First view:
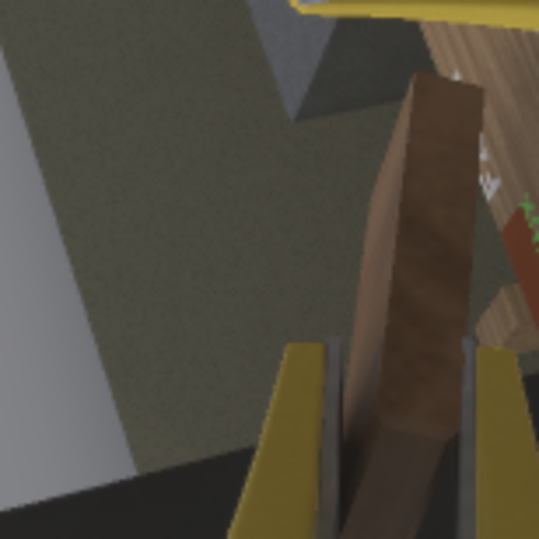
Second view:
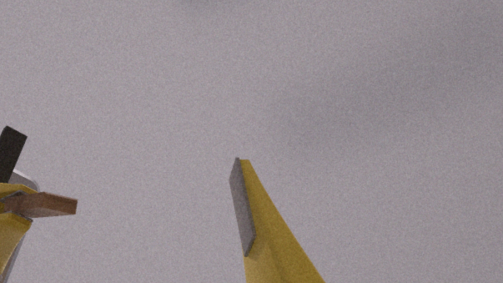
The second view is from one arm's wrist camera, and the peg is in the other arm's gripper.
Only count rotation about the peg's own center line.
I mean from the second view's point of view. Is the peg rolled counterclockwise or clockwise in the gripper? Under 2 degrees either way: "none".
Counterclockwise
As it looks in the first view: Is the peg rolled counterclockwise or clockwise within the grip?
Clockwise
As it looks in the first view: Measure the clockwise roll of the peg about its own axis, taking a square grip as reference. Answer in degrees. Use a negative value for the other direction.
14
